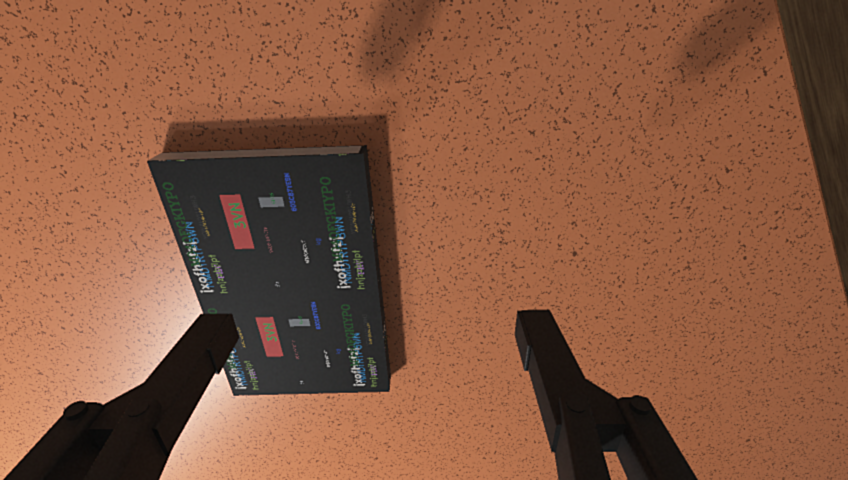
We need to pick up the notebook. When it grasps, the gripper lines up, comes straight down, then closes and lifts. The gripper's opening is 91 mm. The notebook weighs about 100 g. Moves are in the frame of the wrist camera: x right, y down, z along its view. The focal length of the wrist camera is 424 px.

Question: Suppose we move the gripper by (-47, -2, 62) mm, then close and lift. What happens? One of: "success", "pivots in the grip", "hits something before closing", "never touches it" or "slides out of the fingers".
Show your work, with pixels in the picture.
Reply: Open fingertips: (195, 294) and (387, 291)
Their height above the table: 8 mm
Way in: clear.
The fingers overlap it by 3 mm from their tips.
Width at the pads: 84 mm
Once gripped, the pads press on it head-on.
Weight: about 100 g
Center of mass: (290, 287), 2 mm horizontally from the middle of where it's gripped
The pads can hold that.
Answer: success
